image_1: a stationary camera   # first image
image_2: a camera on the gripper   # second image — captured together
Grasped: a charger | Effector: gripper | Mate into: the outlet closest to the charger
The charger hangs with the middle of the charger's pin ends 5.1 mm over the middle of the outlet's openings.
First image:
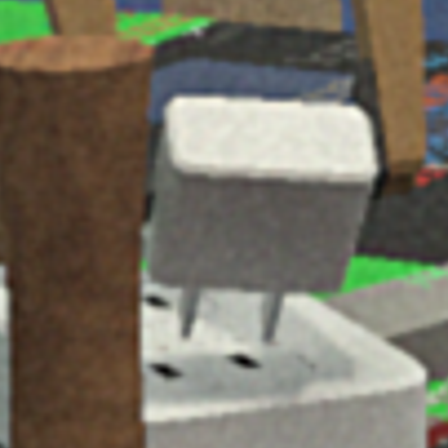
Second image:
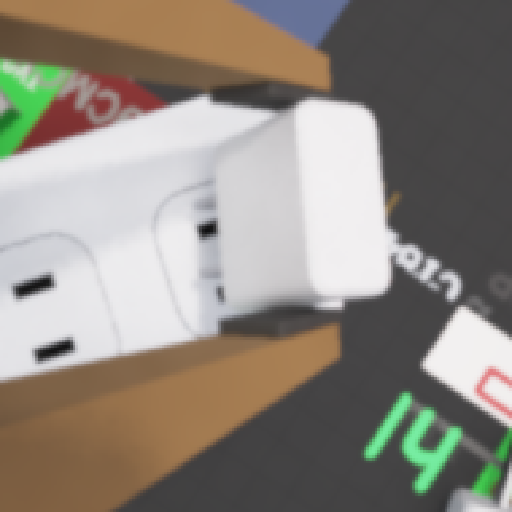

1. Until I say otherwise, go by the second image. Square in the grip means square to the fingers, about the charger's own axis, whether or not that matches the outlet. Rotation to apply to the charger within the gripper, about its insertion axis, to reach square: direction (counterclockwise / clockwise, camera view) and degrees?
counterclockwise, 3°
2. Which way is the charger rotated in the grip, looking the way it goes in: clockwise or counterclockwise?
clockwise
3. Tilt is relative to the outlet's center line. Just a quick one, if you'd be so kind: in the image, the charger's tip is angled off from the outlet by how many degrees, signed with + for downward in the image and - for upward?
+8°
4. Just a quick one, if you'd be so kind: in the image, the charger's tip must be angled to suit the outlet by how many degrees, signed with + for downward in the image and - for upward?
-8°
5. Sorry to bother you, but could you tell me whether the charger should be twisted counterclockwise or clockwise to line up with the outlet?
Counterclockwise
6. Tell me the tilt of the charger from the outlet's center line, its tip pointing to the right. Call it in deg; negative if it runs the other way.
-32
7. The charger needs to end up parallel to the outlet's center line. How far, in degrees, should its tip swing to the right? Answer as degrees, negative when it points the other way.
+32
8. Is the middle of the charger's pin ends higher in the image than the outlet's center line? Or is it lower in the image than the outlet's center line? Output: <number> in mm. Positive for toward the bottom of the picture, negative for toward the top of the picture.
-3.3
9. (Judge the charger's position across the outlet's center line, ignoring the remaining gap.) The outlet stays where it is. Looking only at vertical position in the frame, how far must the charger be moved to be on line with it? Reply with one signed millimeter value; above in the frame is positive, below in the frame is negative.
-3.3 mm
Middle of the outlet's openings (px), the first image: (204, 365)
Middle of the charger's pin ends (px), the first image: (224, 326)
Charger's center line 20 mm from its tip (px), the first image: (246, 238)
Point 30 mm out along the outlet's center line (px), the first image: (202, 174)
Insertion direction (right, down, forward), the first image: [0.03, 0.96, 0.27]
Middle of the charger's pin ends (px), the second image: (209, 240)
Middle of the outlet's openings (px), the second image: (227, 258)
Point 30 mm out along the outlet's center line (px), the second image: (222, 256)
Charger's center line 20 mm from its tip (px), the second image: (267, 221)
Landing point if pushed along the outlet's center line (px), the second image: (210, 240)
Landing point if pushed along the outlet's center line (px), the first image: (225, 359)
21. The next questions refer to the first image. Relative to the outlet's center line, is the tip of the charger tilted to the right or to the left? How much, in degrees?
Left, 10°
